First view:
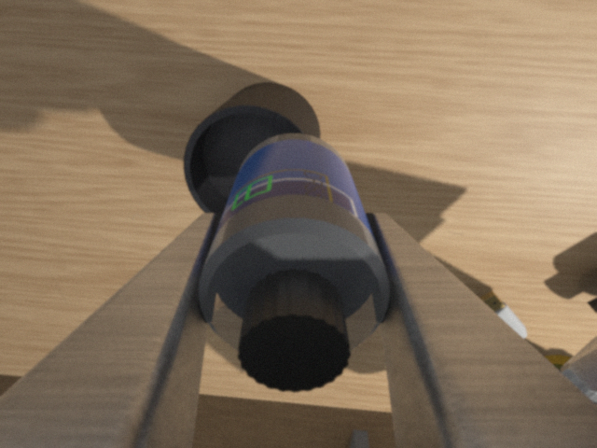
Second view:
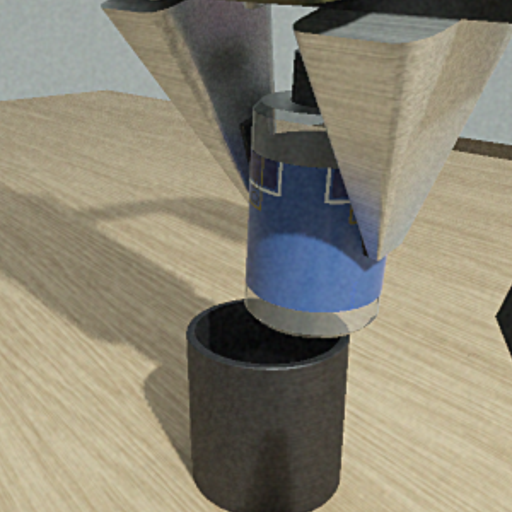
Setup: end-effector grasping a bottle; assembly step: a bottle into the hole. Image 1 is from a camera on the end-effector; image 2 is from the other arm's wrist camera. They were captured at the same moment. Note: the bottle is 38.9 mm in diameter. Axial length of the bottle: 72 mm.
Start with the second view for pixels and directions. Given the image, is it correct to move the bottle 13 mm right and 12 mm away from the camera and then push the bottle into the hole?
Not yet. That move goes the wrong way. Tilt the bottle's rear end 3° left and 3° away from the camera, pivoting on its leading end. Move the bottle 13 mm left and 12 mm away from the camera. Then push it straight in.
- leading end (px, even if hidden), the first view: (294, 188)
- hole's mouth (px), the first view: (250, 176)
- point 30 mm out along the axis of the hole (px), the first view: (233, 212)
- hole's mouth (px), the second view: (267, 328)
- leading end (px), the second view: (309, 308)
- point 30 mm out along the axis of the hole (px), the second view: (268, 240)
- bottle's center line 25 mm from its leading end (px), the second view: (317, 228)
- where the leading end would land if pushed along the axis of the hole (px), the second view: (308, 347)
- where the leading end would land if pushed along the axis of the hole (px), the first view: (296, 174)
